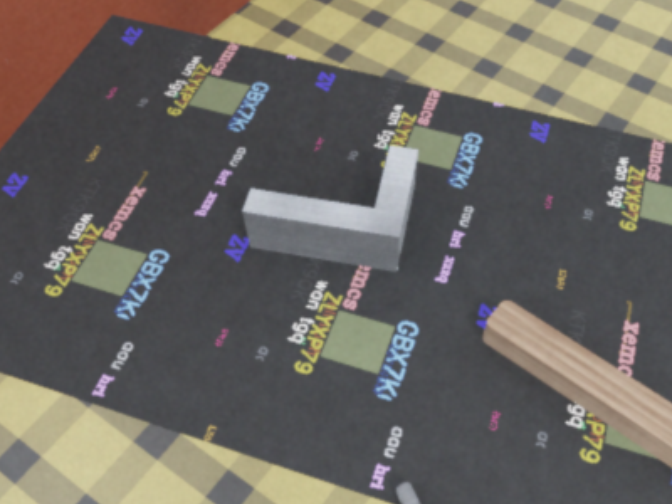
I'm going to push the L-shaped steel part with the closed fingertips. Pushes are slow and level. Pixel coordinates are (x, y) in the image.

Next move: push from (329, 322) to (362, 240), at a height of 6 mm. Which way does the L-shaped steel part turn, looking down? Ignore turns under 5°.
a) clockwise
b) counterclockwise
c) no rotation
b
